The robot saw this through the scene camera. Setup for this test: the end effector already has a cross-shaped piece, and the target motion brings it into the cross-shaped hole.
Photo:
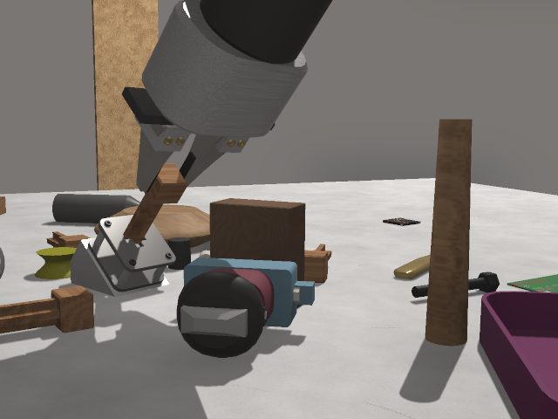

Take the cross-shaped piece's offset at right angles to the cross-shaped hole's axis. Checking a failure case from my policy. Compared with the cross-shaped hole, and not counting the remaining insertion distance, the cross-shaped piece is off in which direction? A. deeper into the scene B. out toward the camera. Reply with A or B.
B
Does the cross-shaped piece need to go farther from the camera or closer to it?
Farther from the camera, by 1.9 mm.
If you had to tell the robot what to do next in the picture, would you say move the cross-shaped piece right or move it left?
I'd say move it right.
